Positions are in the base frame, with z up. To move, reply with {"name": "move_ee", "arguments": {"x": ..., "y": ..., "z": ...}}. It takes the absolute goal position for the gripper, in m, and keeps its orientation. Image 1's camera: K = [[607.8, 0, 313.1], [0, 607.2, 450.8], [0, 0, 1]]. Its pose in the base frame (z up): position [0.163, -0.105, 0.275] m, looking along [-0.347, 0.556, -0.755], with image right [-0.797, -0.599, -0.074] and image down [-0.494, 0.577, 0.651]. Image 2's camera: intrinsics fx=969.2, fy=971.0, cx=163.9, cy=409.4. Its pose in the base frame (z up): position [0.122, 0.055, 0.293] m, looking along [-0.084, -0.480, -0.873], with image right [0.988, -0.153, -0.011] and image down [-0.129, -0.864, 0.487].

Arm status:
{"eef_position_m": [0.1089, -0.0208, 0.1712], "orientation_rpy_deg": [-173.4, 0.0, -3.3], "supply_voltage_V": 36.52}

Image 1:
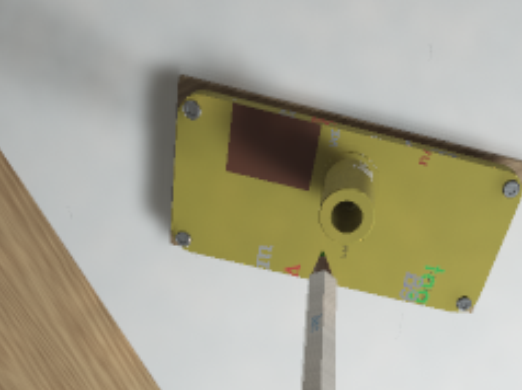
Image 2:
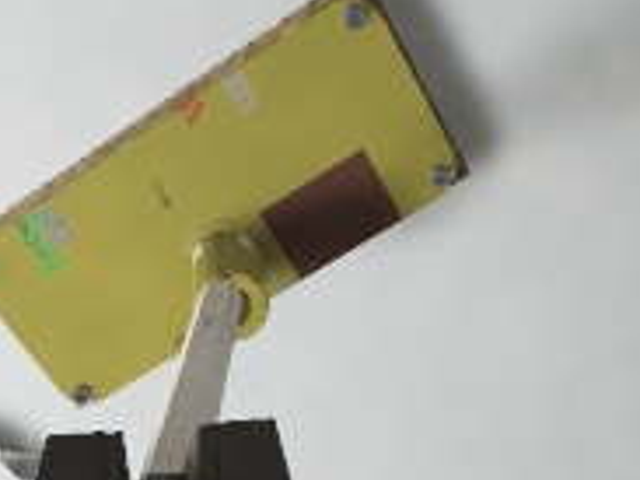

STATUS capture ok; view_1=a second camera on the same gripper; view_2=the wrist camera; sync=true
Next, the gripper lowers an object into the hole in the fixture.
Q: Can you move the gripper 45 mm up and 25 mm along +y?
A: {"name": "move_ee", "arguments": {"x": 0.1089, "y": 0.0042, "z": 0.2162}}
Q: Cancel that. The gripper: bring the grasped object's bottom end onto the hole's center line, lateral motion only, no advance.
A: {"name": "move_ee", "arguments": {"x": 0.1086, "y": -0.0331, "z": 0.1712}}
